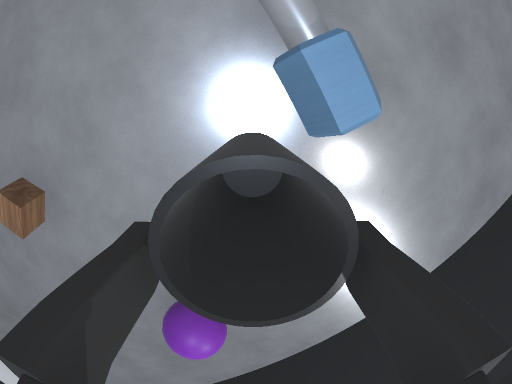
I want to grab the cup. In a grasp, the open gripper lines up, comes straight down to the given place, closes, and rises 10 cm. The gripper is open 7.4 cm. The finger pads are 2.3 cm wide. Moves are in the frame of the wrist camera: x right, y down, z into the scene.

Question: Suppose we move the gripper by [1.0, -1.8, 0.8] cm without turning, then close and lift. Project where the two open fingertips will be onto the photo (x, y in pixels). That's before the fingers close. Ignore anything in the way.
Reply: [187, 200] and [357, 199]

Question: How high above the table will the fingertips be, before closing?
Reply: 5.7 cm

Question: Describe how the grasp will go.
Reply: A finger hits the cup on the way in.

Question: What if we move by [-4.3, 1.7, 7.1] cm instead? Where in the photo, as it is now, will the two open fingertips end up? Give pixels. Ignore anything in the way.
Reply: [143, 246] and [244, 249]

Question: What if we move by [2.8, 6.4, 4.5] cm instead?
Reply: [238, 329] and [351, 322]
